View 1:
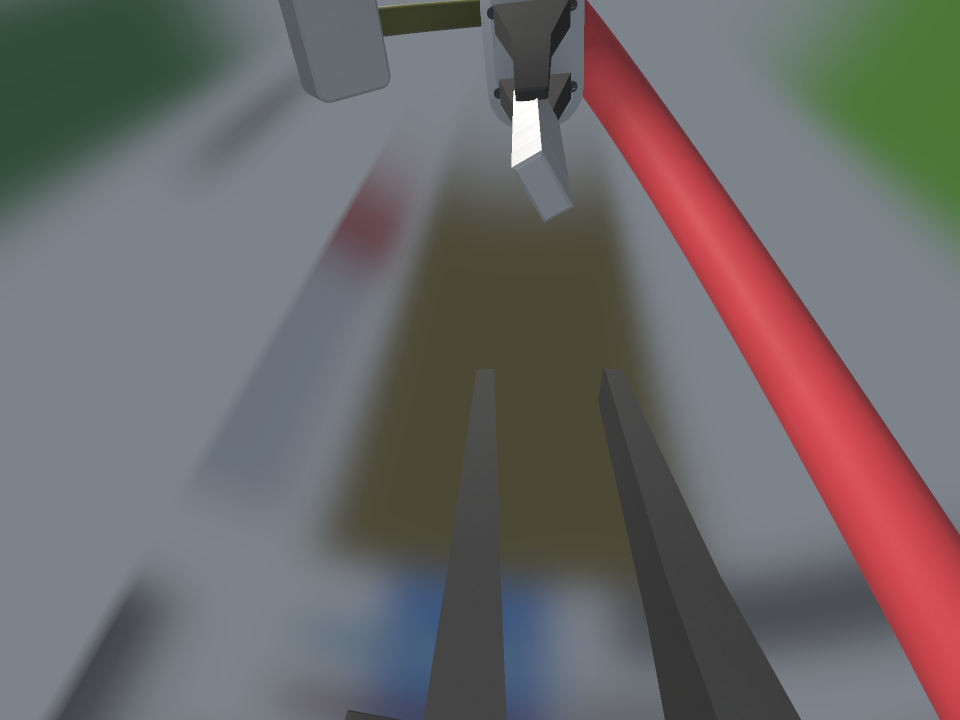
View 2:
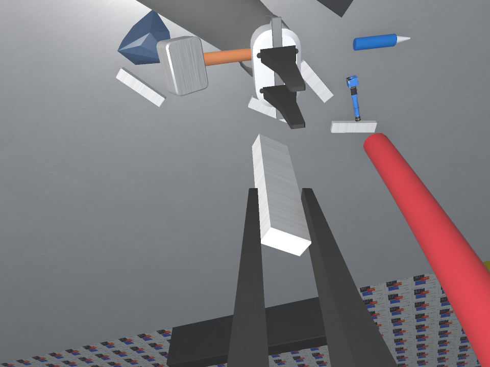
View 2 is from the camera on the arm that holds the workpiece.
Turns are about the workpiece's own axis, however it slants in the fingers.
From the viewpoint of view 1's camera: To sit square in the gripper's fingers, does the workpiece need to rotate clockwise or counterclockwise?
Clockwise
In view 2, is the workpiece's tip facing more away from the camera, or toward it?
Away
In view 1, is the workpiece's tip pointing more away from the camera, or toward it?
Toward
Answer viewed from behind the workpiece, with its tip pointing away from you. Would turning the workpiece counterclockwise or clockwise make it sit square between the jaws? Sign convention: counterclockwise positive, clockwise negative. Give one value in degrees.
26
